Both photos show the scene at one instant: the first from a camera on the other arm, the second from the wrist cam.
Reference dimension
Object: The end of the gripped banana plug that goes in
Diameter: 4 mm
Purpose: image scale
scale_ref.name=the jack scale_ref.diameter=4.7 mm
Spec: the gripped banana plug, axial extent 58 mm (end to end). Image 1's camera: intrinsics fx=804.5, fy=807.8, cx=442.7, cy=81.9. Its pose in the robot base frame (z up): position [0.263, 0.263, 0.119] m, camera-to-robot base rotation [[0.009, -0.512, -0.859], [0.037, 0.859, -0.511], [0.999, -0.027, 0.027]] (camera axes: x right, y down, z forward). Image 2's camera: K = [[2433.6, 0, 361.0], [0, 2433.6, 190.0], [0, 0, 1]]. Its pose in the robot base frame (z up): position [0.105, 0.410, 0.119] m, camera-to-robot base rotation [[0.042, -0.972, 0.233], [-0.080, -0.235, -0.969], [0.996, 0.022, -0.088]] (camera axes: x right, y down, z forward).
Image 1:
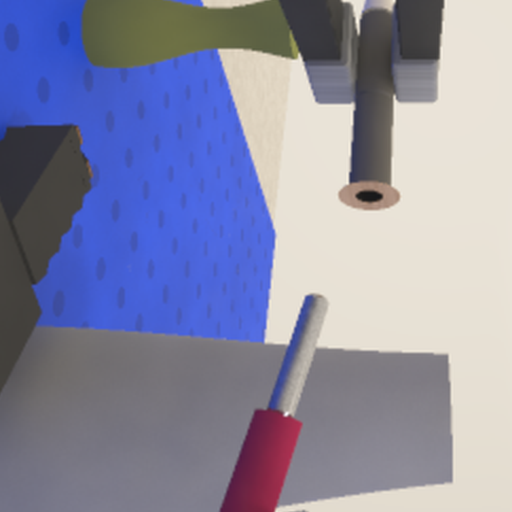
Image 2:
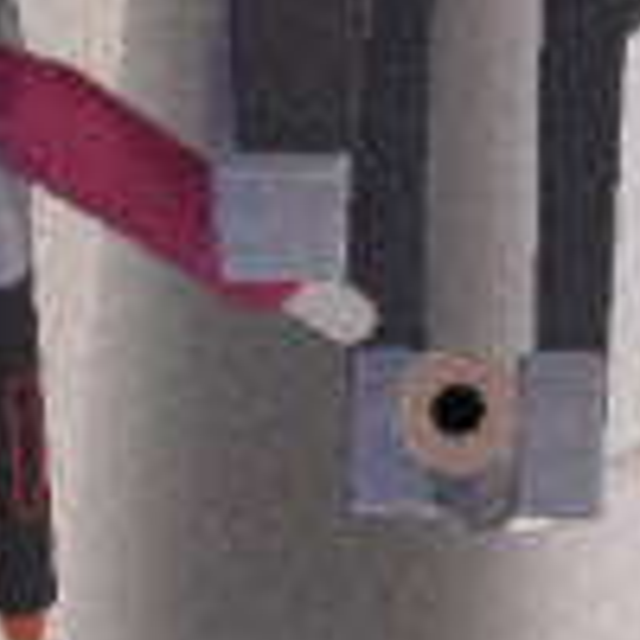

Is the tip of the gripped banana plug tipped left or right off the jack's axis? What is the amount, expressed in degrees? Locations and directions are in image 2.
14 degrees right

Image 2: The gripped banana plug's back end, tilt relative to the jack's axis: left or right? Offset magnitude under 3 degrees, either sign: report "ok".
left

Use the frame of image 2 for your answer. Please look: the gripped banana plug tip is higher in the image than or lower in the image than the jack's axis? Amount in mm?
3.0 mm higher

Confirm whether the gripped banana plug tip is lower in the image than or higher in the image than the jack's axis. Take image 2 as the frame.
higher

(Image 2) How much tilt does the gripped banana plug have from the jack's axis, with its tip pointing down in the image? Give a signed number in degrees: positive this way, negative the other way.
-1
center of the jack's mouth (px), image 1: (369, 196)
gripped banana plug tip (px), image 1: (318, 296)
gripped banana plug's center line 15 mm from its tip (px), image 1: (285, 395)
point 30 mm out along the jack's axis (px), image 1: (360, 376)
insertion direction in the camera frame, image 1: [-0.01, -0.82, 0.58]
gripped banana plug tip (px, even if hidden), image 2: (353, 319)
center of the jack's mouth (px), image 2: (457, 410)
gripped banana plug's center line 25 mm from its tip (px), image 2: (224, 236)
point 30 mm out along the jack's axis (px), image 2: (428, 316)
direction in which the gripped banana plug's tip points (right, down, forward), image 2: [0.35, 0.27, 0.90]
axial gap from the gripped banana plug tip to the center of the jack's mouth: 18.7 mm
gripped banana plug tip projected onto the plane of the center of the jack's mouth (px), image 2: (378, 376)
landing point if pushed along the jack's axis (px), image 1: (327, 188)
